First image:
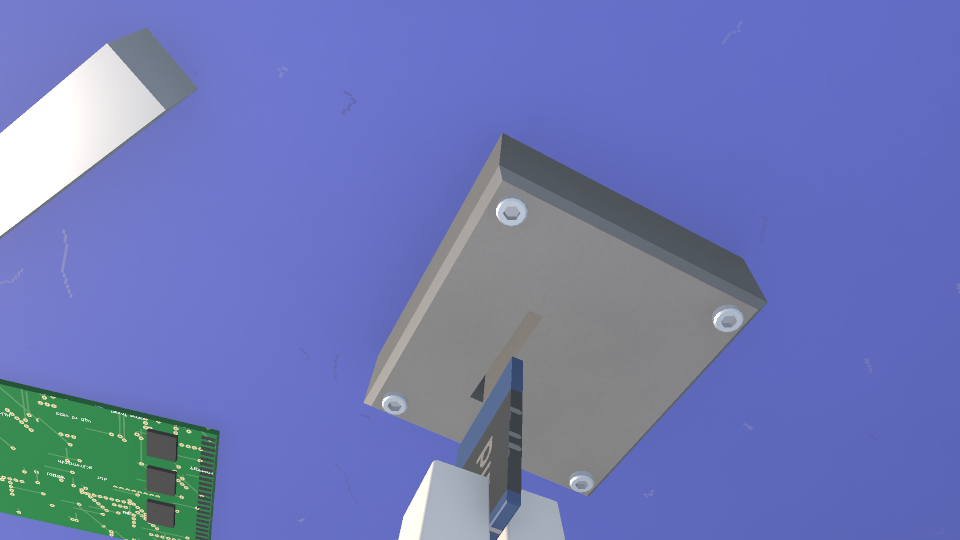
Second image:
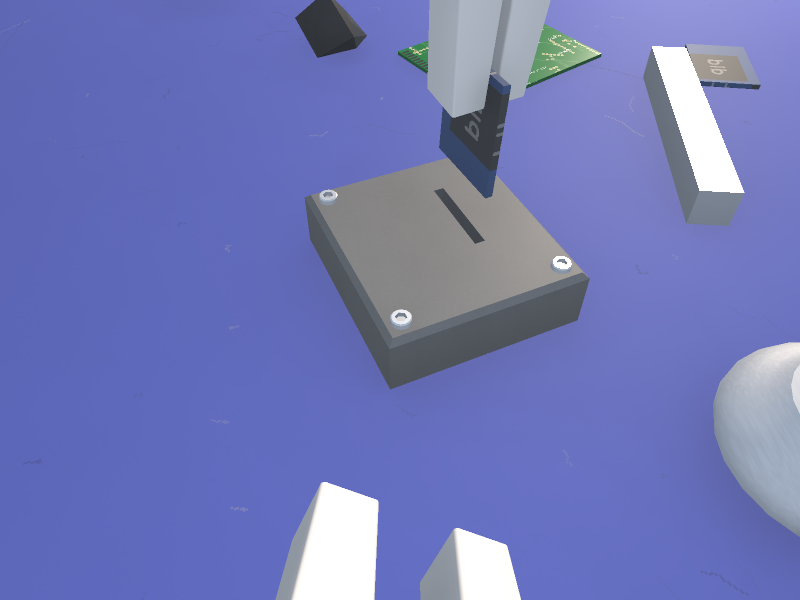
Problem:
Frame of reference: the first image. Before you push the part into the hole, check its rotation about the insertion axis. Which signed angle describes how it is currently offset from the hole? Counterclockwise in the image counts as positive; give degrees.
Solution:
+3°

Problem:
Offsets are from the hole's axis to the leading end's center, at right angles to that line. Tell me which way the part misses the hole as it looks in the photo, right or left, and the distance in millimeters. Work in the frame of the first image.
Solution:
Left, 2.5 millimeters

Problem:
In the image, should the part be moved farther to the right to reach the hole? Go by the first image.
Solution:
Yes

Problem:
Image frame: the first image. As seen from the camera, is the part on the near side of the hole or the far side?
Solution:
far

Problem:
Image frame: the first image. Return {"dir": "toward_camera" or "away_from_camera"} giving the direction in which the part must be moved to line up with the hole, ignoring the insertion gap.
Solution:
{"dir": "toward_camera"}

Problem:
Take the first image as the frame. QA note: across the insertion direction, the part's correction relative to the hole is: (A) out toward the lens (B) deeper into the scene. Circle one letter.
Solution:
A

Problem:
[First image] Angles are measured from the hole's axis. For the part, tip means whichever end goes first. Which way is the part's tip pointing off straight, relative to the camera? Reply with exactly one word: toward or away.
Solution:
away

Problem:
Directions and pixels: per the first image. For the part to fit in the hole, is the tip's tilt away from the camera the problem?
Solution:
Yes
